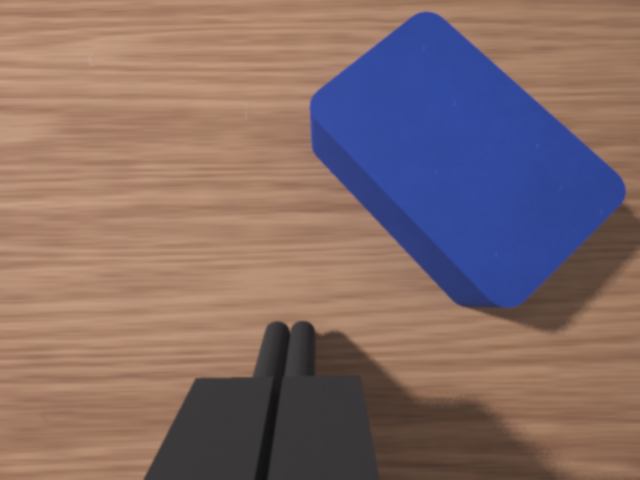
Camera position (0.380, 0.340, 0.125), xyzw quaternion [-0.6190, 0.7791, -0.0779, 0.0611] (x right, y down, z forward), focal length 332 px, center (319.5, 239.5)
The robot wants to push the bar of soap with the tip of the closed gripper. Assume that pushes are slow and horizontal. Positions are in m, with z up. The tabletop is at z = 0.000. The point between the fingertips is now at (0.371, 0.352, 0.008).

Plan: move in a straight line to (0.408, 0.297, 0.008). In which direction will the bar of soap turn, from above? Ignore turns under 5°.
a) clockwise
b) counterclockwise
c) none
c
